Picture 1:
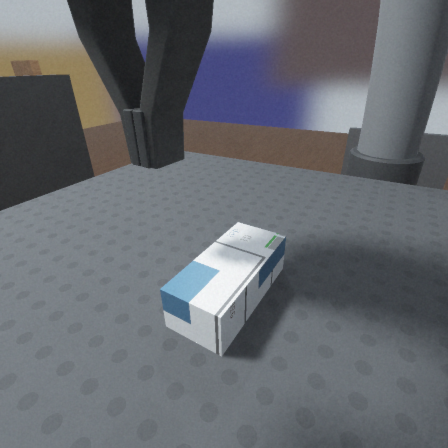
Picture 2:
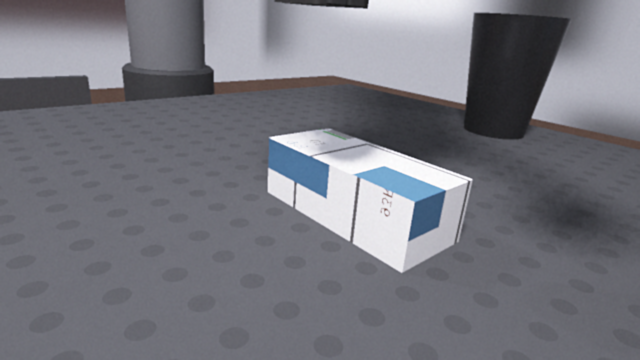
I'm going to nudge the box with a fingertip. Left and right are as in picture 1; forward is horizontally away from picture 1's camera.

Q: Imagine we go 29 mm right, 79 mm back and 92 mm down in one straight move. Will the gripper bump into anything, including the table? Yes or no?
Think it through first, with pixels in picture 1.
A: Path of the gripper's tip: [158, 160] to [216, 421]
Height above the table: 83 mm to -9 mm
After 76 mm, a finger hits the box at [215, 299].
Answer: Yes
